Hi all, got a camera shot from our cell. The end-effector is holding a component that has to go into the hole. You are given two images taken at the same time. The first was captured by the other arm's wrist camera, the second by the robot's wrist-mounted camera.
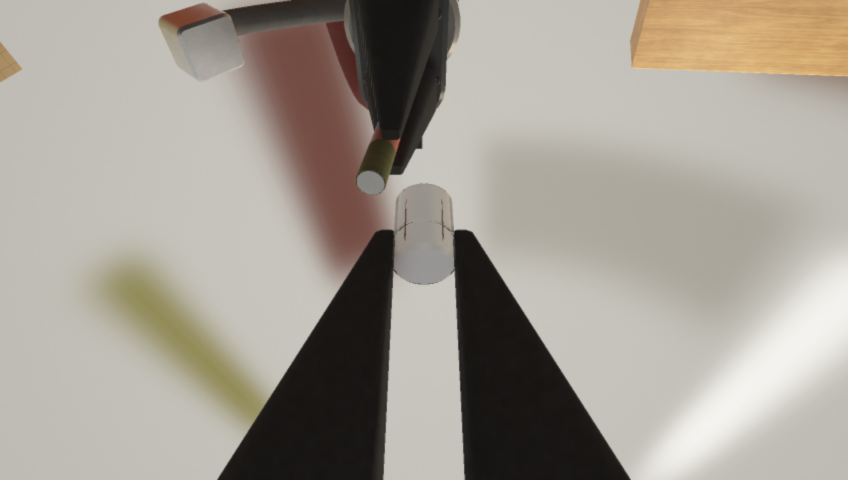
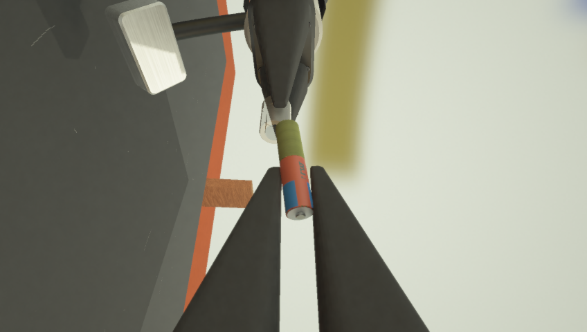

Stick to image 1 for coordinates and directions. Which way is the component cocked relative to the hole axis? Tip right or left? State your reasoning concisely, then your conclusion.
Tip at (370, 183)
20 mm back along its center line: (381, 152)
If it were straight, that would be at (375, 147)
The difference has a component of 6.3 px right
At about 2.73 px/mm, that's 6.3 / 2.73 = 2.3 mm
Its rear end leans asin(2.3 / 20) = 7° that way, so its tip points left
Final answer: Left

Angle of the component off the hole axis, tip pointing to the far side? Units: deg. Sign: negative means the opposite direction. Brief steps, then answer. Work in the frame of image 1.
Tip at (370, 183)
20 mm back along its center line: (381, 152)
If it were straight, that would be at (375, 147)
The difference has a component of 4.3 px to the far side
At about 2.22 px/mm, that's 4.3 / 2.22 = 1.9 mm
Its rear end leans asin(1.9 / 20) = 5° that way, so its tip points to the near side
Final answer: -5

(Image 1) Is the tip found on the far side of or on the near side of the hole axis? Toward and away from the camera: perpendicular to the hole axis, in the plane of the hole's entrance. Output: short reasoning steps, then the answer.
Image 1: tip at (370, 183), hole at (423, 204)
Image 2: tip at (287, 127), hole at (275, 132)
Let g be the gap along the axis, d the offset away from image 1's camera, and s the offset to the right in image 1
s ≈ -17.2 mm
In image 1 it looks 7.2 mm out along the axis: 0.68 g - 0.73 d - 0.07 s = 7.2
In image 2 it looks 5.2 mm across the axis (right is positive): 0.98 d + 0.2 s = 5.2
Solving: g = 18.3 mm, d = 8.8 mm
Final answer: Far side

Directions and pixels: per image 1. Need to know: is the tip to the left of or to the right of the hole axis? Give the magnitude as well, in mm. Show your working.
Tip at (370, 183), hole at (423, 204)
Gap along the axis ≈ 18.0 mm
Pushed straight in, it lands at (365, 221)
Its miss has a component of 56.9 px left
Scale that way ≈ 3.31 px/mm
Offset = 56.9 / 3.31 = 17.2 mm
Final answer: 17.2 mm left
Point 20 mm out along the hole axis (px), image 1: (423, 162)
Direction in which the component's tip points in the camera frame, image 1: [-0.11, 0.66, -0.74]
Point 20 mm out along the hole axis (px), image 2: (273, 159)
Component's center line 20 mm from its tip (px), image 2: (292, 162)
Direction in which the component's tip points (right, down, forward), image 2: [-0.12, -0.78, 0.61]
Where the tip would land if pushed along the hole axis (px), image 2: (287, 104)

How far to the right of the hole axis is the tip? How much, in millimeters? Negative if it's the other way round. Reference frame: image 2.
5.7

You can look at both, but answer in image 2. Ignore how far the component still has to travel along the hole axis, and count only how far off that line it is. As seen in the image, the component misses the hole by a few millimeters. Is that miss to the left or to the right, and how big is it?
To the right, 5.7 mm

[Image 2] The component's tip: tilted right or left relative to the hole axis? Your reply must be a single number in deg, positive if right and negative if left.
-7

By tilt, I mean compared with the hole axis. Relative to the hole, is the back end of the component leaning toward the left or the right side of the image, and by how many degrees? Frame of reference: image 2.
Toward the right side, 7 degrees

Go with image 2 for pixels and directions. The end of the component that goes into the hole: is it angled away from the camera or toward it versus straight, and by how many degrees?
Toward the camera, 6°

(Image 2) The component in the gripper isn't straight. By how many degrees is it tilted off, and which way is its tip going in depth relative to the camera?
6°, tip toward the camera
